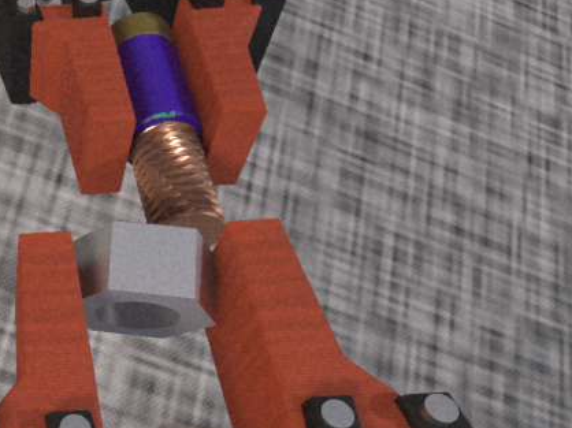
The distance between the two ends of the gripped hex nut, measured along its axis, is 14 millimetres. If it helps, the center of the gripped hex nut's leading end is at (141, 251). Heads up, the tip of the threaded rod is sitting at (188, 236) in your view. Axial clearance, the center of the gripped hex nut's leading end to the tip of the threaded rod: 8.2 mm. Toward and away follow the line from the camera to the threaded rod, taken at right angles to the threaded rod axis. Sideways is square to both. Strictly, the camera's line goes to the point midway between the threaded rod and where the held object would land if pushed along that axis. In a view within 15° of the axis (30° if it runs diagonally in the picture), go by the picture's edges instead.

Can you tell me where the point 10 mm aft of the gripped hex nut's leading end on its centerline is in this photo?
(138, 298)
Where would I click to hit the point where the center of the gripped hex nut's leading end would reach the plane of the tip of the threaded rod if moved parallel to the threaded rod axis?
(133, 218)
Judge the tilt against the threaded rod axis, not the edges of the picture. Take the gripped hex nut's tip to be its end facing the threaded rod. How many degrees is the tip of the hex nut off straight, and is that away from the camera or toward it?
9°, toward the camera
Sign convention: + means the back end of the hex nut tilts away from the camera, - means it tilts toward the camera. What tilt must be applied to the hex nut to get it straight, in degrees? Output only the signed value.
-9
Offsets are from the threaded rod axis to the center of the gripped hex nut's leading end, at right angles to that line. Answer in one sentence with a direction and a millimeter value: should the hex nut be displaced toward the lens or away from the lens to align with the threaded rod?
It should be displaced 11.2 mm away from the lens.
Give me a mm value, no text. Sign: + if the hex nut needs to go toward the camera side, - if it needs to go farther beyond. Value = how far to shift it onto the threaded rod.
-11.2
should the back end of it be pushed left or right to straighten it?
right
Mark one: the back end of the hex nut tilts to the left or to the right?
left
